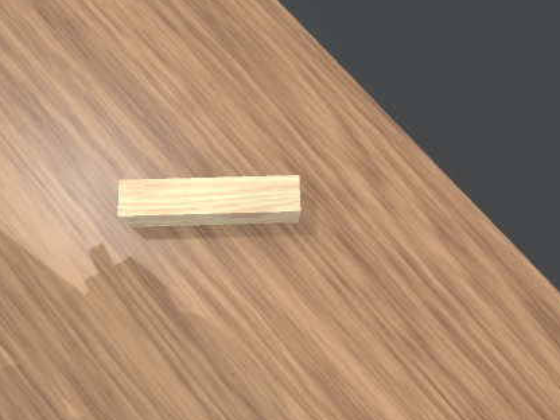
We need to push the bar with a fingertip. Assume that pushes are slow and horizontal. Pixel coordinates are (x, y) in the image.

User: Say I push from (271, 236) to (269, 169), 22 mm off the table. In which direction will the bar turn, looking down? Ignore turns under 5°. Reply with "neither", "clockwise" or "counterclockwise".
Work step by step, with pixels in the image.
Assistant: In the image, it goes mostly up.
The center of mass is at (211, 201).
The push's line passes right of the center of mass.
Pushing up, right of the center of mass, turns it counterclockwise.
Answer: counterclockwise
